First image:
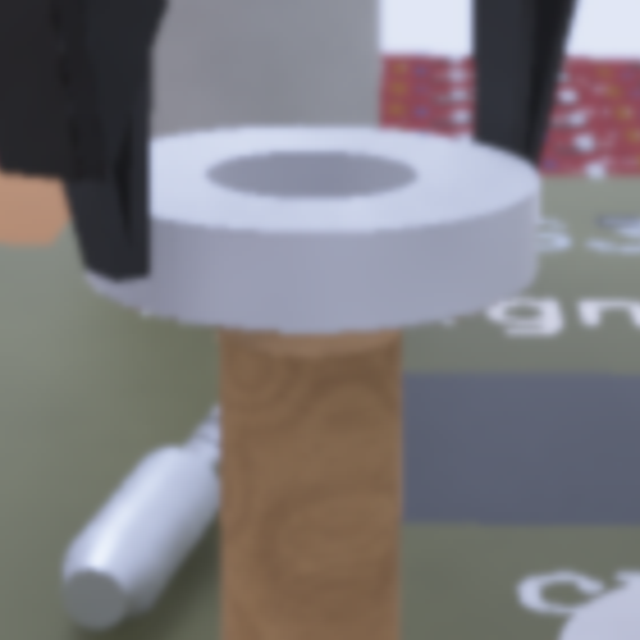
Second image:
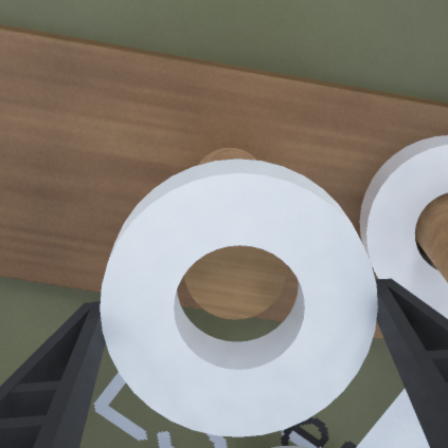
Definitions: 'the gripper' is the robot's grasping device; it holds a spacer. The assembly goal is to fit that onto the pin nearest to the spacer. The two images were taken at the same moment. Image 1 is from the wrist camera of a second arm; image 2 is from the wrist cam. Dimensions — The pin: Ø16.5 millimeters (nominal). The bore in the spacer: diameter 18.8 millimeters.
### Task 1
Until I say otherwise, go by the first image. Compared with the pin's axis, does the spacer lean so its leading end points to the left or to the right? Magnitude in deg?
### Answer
Left, 0.2°
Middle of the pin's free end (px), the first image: (311, 326)
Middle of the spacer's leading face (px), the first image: (312, 266)
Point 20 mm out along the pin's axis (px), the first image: (310, 107)
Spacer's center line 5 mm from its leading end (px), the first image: (312, 211)
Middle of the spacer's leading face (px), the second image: (237, 284)
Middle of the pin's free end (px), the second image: (235, 271)
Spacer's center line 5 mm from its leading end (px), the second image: (238, 298)
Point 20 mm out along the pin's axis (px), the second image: (239, 327)
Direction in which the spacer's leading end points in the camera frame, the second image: [-0.02, -0.13, 0.99]
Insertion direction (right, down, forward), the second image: [-0.02, -0.13, 0.99]
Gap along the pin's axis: 5.6 mm
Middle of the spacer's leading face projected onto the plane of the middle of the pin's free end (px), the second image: (236, 270)
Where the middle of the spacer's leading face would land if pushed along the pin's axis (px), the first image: (312, 326)
